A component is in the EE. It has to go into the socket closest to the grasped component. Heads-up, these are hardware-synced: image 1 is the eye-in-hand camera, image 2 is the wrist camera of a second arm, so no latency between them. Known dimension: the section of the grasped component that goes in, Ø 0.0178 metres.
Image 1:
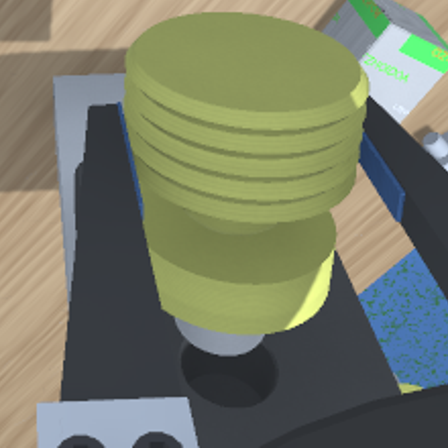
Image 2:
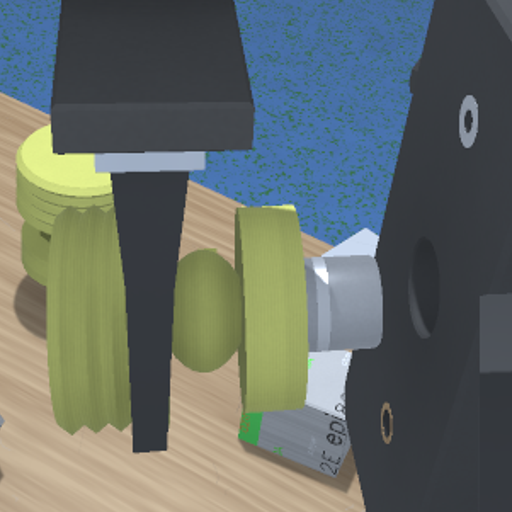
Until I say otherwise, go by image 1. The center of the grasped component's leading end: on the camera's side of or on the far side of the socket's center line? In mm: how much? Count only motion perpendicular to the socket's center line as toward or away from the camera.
0.9 mm to the far side
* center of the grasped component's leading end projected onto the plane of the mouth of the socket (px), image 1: (215, 357)
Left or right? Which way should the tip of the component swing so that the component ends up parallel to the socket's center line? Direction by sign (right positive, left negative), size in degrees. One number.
0
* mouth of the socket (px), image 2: (423, 287)
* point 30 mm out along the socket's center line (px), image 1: (239, 253)
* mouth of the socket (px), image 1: (227, 363)
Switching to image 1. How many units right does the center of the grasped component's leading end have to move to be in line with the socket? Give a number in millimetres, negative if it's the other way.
2.5
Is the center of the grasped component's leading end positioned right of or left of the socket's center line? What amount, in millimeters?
2.5 mm left
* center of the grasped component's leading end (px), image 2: (374, 300)
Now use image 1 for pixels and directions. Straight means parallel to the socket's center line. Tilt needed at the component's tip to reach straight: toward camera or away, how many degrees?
Away, 6°
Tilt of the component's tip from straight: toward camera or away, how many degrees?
Toward, 6°
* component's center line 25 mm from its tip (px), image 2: (245, 308)
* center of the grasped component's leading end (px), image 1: (219, 322)
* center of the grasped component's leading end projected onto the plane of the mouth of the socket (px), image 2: (424, 300)
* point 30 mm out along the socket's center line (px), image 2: (272, 286)
